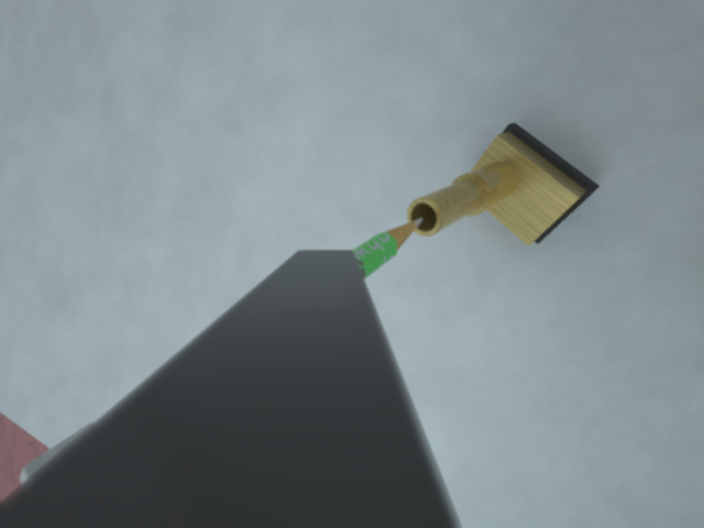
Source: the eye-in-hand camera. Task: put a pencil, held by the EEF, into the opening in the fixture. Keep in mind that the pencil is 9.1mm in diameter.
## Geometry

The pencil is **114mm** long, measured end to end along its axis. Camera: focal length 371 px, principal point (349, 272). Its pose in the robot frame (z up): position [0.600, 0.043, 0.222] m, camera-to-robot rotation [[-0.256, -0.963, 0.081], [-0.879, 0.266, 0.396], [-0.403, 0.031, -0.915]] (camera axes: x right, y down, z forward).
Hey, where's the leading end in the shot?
(421, 219)

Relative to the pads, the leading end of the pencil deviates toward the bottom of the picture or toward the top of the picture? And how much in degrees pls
9.3° up

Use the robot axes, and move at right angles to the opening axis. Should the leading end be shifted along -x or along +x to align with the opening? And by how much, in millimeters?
0 mm

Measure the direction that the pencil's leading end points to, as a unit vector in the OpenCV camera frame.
[0.63, -0.45, 0.63]

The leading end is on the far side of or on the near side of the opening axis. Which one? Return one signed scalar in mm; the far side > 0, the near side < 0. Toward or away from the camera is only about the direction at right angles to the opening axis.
0

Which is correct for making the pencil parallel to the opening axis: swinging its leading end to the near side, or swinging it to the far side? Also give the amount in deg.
3.6° to the far side

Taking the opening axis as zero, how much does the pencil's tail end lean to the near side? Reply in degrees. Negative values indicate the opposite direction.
-3.6

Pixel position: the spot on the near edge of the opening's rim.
(434, 212)

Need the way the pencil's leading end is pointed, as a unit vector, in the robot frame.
[0.33, -0.43, -0.84]

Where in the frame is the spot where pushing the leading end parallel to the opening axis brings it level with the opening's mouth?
(423, 218)

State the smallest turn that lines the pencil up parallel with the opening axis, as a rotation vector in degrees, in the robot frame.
[3, 6, -2]

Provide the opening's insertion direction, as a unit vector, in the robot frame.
[0.23, -0.39, -0.89]

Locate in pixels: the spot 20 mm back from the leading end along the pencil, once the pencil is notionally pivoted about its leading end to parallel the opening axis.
(388, 235)

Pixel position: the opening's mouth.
(423, 217)

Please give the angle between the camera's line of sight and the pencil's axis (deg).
37.6

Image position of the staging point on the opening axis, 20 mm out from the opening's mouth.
(390, 233)

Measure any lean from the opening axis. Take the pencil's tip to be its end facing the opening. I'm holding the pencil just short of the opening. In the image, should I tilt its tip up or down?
Down

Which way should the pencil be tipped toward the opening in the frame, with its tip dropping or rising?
dropping
